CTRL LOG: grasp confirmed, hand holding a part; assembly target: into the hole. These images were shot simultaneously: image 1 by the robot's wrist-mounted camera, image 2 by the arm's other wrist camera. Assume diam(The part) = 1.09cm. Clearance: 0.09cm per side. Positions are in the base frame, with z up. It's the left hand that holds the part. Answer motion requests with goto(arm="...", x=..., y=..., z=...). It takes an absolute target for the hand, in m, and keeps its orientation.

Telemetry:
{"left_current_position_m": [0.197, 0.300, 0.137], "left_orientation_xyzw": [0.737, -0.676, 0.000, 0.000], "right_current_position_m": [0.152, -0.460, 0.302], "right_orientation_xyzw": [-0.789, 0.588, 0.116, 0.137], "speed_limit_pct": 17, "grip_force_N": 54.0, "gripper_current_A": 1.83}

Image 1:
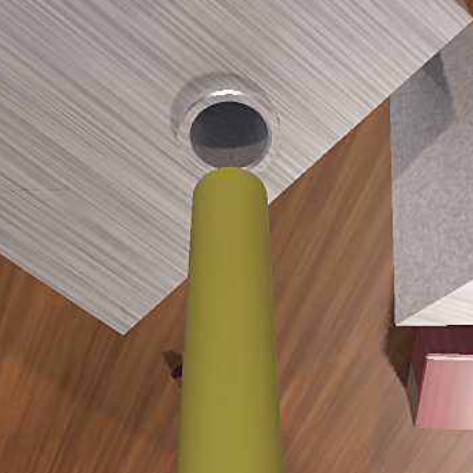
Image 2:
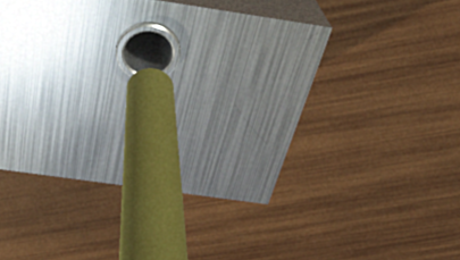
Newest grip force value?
54.0 N
